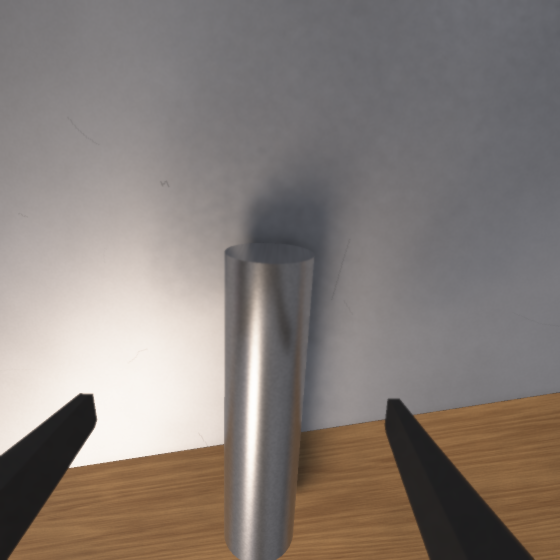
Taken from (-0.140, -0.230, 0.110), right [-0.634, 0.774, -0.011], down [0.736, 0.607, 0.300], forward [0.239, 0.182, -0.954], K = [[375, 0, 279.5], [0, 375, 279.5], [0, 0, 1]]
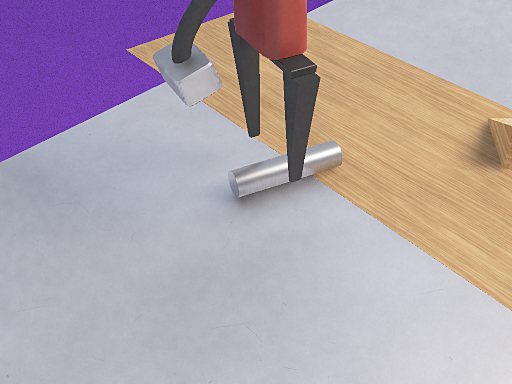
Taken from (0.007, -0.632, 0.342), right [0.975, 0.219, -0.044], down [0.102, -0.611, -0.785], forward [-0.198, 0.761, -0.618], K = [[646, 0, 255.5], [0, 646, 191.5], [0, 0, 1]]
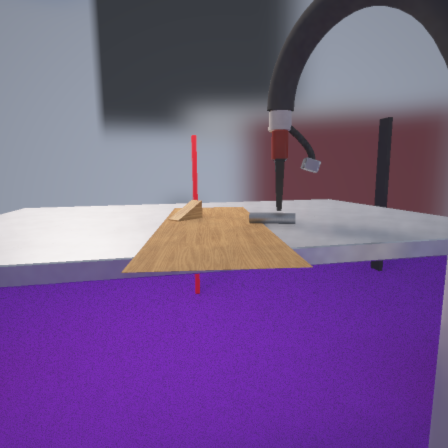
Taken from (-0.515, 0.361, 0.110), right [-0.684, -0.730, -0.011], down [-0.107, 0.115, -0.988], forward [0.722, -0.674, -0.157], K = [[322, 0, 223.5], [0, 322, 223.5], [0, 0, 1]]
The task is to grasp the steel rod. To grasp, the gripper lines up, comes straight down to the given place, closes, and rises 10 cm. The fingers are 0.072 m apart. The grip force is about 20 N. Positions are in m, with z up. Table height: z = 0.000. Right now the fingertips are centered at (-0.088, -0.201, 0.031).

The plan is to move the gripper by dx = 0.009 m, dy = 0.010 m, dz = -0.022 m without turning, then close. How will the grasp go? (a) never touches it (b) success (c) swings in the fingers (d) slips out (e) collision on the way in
b

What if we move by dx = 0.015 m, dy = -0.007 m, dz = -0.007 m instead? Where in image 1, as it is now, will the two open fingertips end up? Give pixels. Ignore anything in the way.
(55, 414) and (320, 418)

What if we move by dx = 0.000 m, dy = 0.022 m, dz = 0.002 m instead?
(167, 458) and (451, 464)
